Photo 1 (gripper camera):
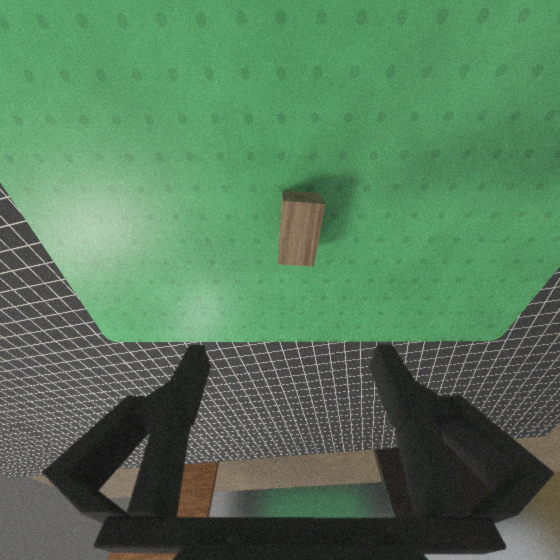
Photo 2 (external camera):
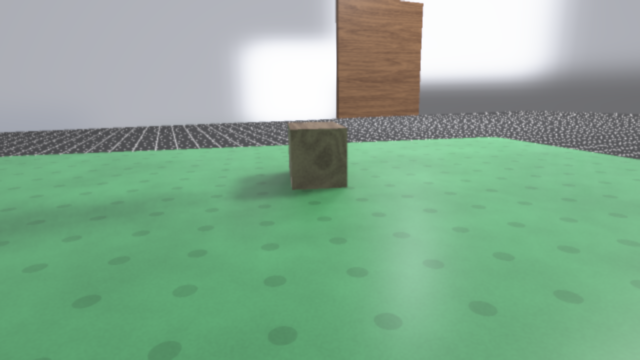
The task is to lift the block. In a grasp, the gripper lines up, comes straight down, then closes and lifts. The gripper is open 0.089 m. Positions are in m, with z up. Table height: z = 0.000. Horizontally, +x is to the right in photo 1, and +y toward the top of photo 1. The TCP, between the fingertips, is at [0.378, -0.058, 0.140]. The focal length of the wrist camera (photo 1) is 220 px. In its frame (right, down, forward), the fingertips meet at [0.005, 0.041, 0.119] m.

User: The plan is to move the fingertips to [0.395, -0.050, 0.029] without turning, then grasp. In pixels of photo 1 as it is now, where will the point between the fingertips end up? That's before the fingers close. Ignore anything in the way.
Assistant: [304, 249]

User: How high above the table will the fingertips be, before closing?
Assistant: 0.029 m

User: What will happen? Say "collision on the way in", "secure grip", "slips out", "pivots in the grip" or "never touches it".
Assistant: secure grip

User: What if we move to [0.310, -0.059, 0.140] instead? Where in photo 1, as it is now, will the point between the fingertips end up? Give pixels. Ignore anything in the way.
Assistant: [165, 356]

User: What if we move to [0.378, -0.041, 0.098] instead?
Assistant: [288, 284]

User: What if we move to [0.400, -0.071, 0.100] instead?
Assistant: [318, 320]

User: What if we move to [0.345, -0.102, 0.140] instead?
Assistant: [237, 398]

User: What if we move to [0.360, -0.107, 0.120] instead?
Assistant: [263, 374]

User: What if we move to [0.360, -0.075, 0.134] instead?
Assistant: [259, 365]

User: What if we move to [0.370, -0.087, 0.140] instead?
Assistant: [275, 385]

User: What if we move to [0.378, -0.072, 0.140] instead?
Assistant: [289, 371]
